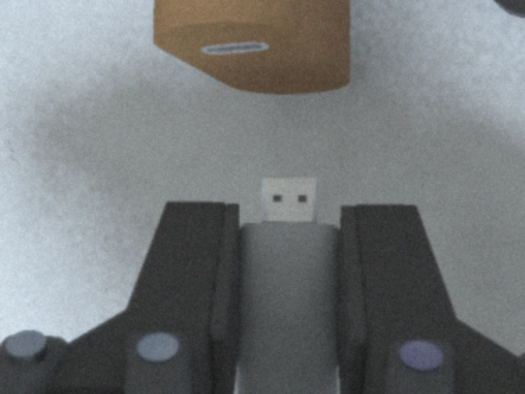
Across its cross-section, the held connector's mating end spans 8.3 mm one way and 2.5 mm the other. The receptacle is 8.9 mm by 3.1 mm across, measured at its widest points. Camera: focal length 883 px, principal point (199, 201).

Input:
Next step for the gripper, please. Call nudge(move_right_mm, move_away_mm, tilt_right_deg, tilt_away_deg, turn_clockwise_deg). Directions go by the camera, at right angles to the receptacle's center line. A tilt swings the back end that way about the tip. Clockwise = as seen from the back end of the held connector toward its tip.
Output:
nudge(-8.5, 1.3, 1, 0, -17)

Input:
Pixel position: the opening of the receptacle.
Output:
(234, 48)

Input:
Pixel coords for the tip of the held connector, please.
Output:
(290, 176)

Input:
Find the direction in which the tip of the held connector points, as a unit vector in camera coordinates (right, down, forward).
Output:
[0.02, -1.00, 0.07]

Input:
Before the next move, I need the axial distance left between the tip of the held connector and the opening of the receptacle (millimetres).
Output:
19.8 mm

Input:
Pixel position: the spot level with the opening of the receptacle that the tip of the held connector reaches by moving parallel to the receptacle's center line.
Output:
(290, 45)

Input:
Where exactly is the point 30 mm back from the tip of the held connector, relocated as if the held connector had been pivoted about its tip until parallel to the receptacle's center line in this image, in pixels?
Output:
(289, 381)
